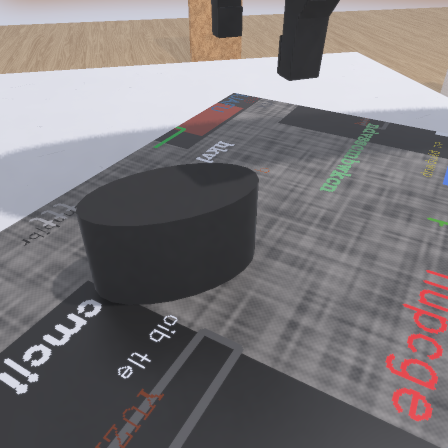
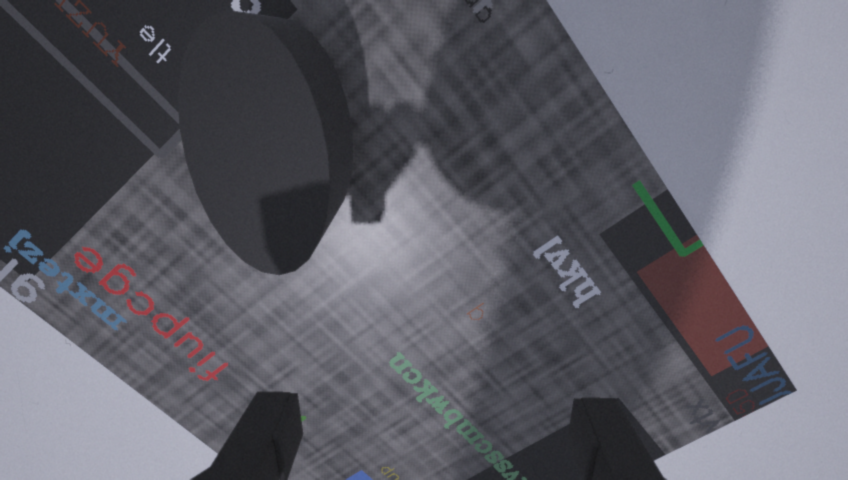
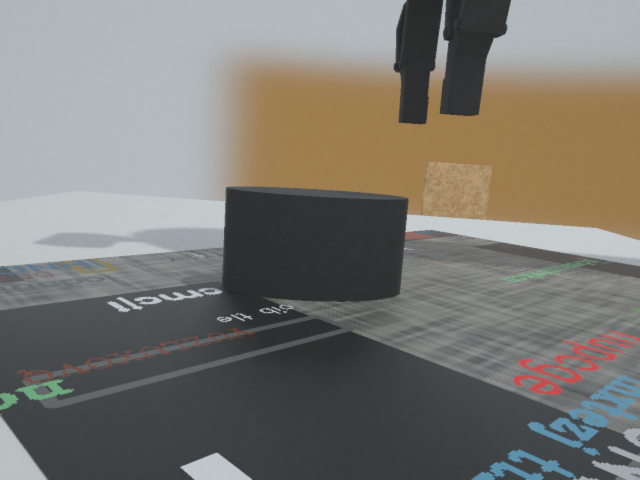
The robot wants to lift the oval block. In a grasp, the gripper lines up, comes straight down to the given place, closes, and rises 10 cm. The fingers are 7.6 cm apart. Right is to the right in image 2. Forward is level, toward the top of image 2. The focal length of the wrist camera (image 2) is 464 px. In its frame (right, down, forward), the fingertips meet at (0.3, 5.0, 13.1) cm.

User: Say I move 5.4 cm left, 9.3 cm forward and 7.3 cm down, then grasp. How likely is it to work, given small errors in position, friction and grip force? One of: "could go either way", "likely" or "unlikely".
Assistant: likely

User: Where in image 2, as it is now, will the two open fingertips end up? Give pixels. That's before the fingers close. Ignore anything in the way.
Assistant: (177, 55) and (391, 55)

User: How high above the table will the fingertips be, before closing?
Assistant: 1.1 cm

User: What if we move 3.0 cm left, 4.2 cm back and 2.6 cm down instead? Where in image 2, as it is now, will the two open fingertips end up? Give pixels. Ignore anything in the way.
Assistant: (253, 446) and (456, 450)

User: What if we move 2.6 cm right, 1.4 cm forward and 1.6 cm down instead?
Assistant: (396, 340) and (648, 344)

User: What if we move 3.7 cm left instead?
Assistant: (173, 410) and (437, 415)

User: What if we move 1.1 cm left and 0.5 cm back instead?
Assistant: (265, 425) and (528, 431)

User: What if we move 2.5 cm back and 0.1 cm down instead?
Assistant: (310, 473) and (559, 478)

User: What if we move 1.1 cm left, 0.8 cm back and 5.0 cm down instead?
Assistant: (310, 335) and (505, 338)

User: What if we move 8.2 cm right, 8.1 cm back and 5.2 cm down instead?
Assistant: (530, 470) and (701, 474)
